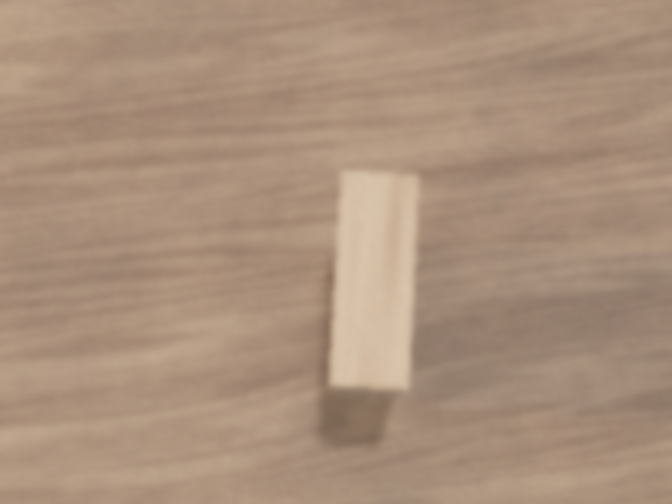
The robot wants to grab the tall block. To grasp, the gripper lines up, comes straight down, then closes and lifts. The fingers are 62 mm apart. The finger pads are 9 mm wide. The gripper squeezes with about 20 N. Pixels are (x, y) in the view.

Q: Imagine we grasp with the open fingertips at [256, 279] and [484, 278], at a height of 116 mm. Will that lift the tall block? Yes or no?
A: Yes
